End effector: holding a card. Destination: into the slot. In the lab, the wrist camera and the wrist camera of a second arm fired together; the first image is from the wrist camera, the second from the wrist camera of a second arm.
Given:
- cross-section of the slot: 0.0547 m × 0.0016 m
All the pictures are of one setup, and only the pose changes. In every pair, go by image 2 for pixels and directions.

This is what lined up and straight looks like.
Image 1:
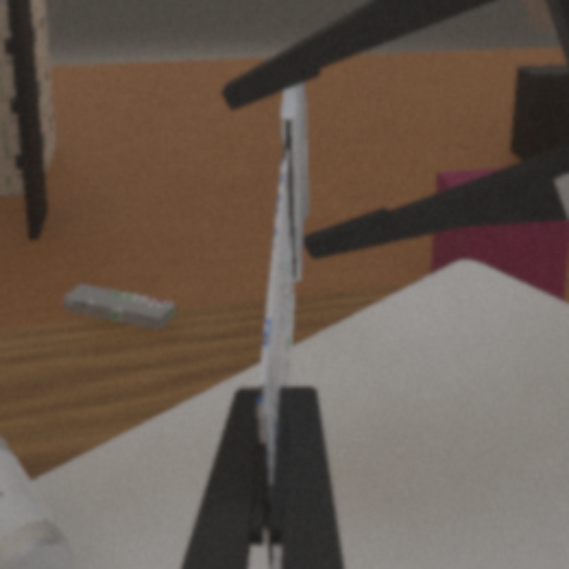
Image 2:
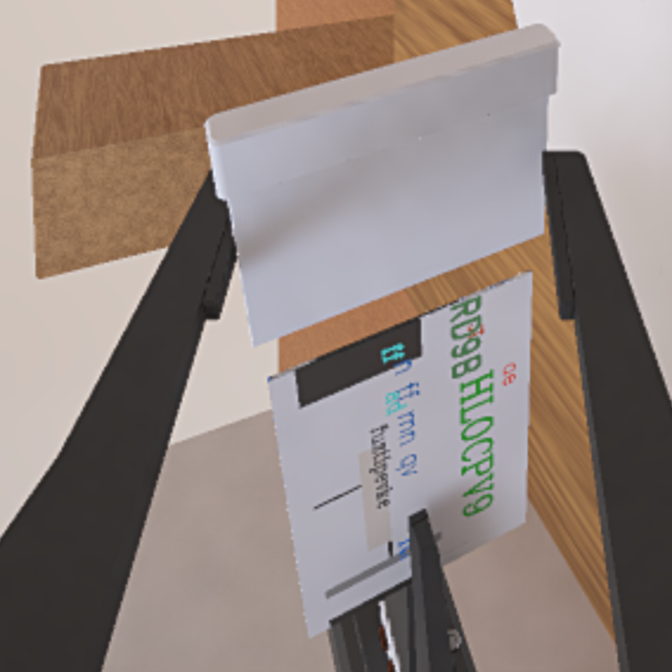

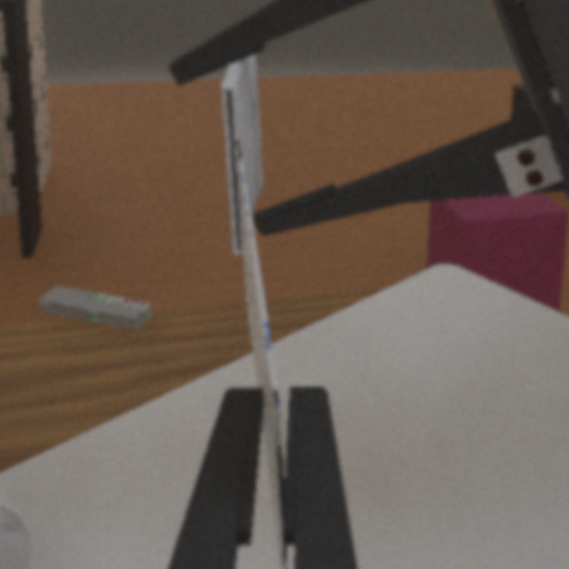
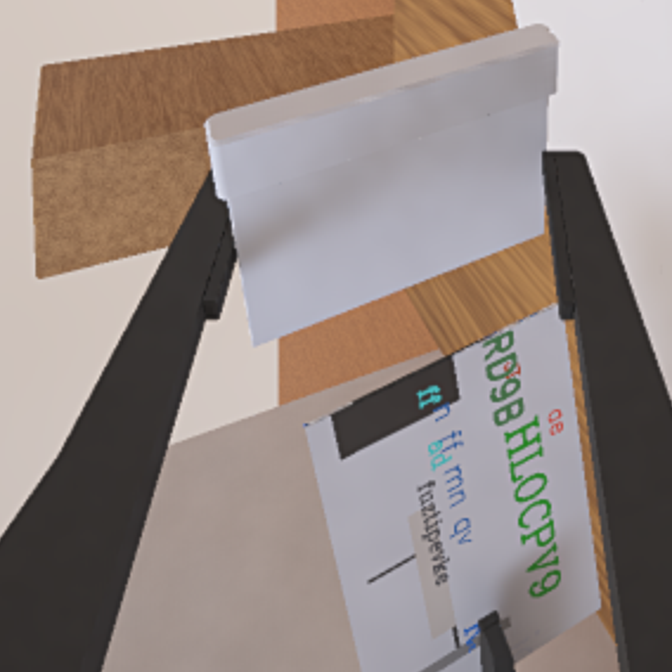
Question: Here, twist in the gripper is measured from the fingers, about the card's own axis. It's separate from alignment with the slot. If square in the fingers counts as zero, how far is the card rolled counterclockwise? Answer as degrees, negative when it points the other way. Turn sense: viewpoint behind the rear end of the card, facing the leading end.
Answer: 0
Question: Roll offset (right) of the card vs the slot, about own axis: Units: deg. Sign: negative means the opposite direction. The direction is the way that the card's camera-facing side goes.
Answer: 0
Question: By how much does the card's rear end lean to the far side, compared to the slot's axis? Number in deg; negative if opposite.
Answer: -9
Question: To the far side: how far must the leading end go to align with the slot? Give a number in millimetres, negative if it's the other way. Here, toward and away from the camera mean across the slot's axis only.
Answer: 2.6
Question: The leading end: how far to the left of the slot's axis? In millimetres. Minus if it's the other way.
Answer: -6.0
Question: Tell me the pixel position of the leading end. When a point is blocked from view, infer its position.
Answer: (440, 359)
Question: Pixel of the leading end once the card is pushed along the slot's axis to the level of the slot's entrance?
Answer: (438, 288)

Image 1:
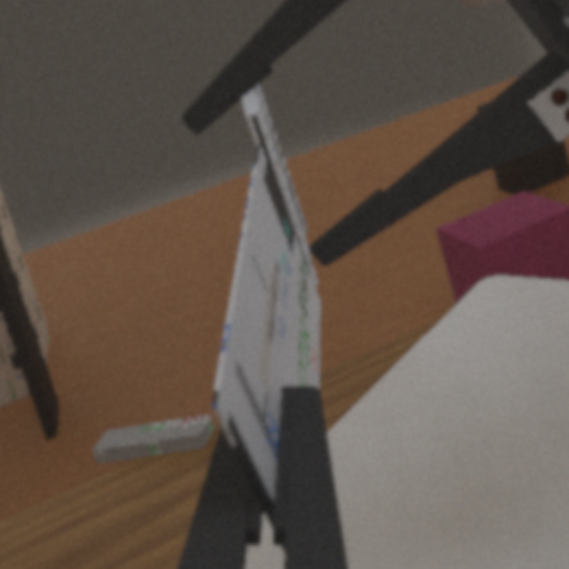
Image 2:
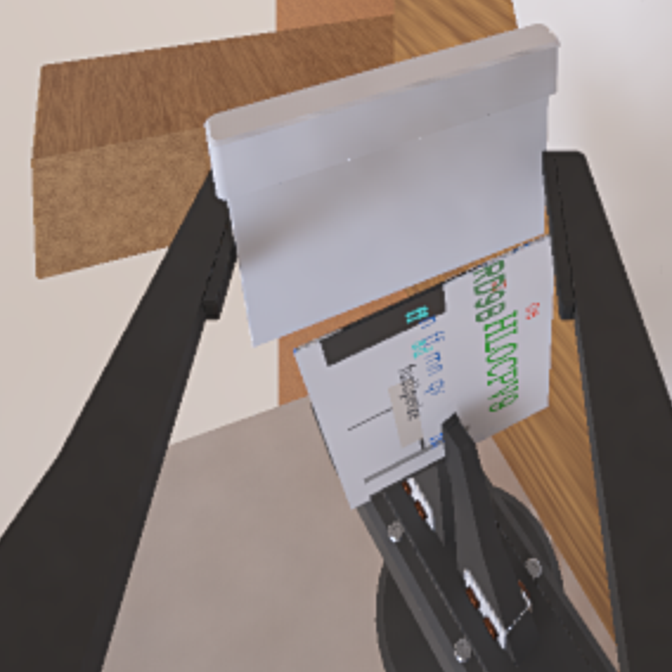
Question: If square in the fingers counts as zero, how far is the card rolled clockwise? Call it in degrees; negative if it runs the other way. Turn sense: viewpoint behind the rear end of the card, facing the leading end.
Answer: -16
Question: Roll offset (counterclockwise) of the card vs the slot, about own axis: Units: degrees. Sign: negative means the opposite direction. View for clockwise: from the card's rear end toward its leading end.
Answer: 1
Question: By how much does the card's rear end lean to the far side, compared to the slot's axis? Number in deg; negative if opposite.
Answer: 12
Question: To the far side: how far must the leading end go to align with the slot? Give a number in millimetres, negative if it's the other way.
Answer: -1.6
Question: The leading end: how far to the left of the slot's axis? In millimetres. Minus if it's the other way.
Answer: -4.8
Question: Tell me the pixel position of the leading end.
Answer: (431, 288)
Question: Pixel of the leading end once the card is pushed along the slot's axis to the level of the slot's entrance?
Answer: (430, 268)

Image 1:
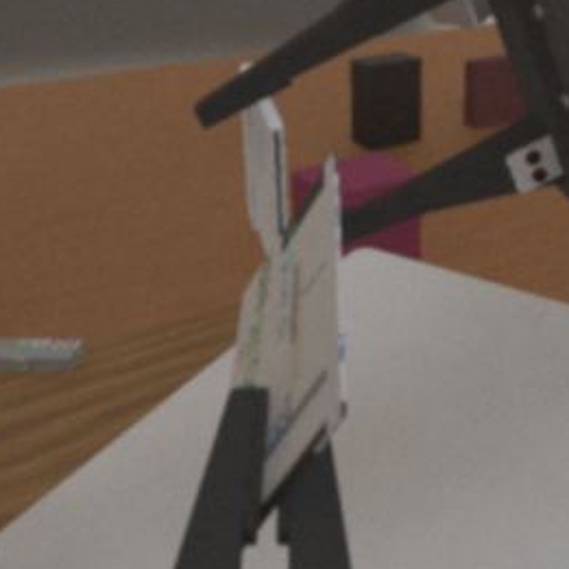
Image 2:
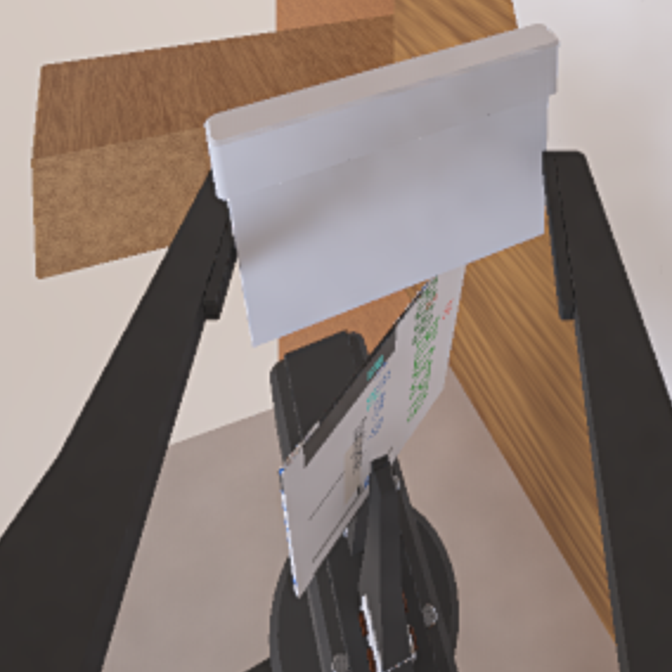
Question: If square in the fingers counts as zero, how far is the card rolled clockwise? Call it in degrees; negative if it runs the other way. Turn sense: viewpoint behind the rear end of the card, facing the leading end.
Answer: 30
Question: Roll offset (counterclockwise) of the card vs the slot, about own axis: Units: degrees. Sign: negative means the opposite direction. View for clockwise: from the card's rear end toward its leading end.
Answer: -30
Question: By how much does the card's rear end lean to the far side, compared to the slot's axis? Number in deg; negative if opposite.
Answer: 14
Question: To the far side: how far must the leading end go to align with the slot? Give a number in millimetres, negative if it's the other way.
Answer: 0.9
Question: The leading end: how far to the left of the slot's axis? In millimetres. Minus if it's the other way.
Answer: 4.2
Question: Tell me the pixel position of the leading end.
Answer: (386, 335)
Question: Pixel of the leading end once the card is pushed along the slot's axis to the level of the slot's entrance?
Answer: (383, 286)
